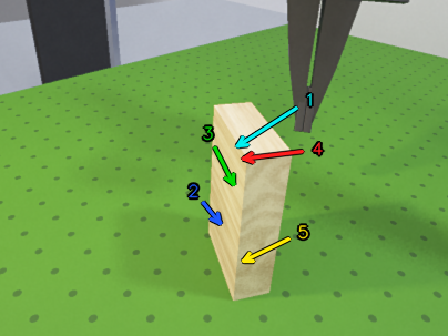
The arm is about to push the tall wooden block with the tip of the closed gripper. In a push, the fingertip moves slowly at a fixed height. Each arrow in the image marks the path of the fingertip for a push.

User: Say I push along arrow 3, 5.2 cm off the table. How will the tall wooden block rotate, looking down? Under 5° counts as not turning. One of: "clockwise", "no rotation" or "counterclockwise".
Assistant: no rotation
